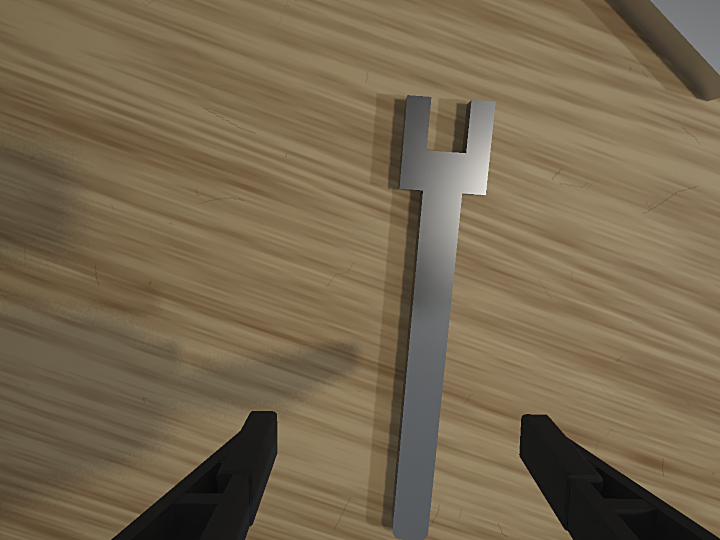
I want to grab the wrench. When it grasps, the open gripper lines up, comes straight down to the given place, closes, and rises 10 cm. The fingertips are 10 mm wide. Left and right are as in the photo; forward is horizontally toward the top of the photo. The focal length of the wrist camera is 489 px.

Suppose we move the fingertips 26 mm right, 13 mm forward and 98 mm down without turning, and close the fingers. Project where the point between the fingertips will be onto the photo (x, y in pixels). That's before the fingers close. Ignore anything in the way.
(438, 309)

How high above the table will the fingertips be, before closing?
5 mm

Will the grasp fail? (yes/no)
no
